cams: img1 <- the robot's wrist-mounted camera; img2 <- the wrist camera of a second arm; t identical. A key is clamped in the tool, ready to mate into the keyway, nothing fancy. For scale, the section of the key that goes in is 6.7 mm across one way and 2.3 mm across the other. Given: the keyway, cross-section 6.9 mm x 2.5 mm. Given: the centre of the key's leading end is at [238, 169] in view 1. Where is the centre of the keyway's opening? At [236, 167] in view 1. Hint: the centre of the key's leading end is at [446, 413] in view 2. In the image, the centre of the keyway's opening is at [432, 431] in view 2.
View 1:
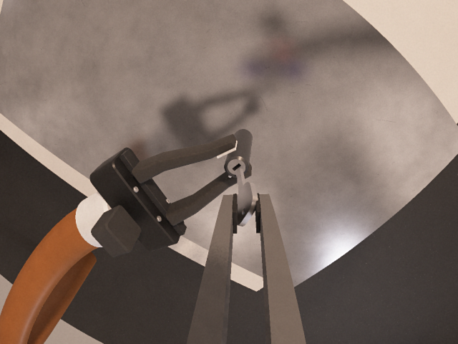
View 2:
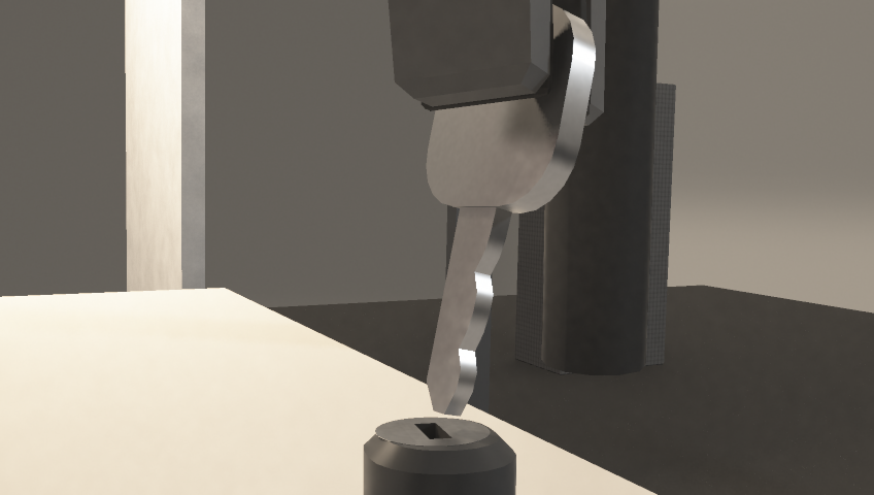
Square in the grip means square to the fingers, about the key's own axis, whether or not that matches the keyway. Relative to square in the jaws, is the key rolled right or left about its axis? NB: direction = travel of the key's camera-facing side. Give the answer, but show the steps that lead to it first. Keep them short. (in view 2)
Across its tip, its midline runs from [438, 412] to [455, 414]
Square in the fingers, that would run from [442, 413] to [451, 413]
So it's rolled about 28° left
Answer: left
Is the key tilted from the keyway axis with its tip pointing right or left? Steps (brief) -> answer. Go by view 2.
Tip at [446, 413]
30 mm back along its center line: [496, 154]
If it were straight, that would be at [450, 144]
The difference has a component of 47.7 px right
At about 8.87 px/mm, that's 47.7 / 8.87 = 5.4 mm
Its back end leans asin(5.4 / 30) = 10° that way, so its tip points left
Answer: left
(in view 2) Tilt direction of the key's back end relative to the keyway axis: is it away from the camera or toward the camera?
away
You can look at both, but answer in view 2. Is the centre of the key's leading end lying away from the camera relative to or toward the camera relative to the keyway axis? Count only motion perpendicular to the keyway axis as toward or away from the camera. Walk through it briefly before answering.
View 2: tip at [446, 413], keyway at [432, 431]
View 1: tip at [238, 169], keyway at [236, 167]
Let g be the gap along the axis, d the offset away from view 2's camera, and s the offset to the right in view 2
s ≈ 1.6 mm
In view 2 it looks 1.9 mm out along the axis: 0.97 g + 0.25 d = 1.9
In view 1 it looks 1.8 mm across the axis (right is positive): 0.78 d + 0.63 s = 1.8
Solving: g = 1.7 mm, d = 1.0 mm
Answer: away
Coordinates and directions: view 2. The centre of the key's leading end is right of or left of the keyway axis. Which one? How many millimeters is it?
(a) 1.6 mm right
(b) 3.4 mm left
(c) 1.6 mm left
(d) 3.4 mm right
a
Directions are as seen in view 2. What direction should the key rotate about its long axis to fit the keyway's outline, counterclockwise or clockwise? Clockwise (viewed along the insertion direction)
clockwise
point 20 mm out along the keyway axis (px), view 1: [233, 182]
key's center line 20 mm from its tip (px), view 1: [241, 187]
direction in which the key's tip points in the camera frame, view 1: [-0.06, -0.59, 0.80]
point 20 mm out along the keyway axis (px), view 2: [434, 250]
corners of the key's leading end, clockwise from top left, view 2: [433, 410], [449, 413], [460, 416], [444, 414]
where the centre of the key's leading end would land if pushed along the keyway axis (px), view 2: [446, 429]
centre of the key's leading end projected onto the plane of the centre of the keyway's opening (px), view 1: [238, 168]
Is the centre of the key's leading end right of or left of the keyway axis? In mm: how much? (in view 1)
1.7 mm right
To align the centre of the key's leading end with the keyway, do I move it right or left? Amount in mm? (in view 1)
1.7 mm left
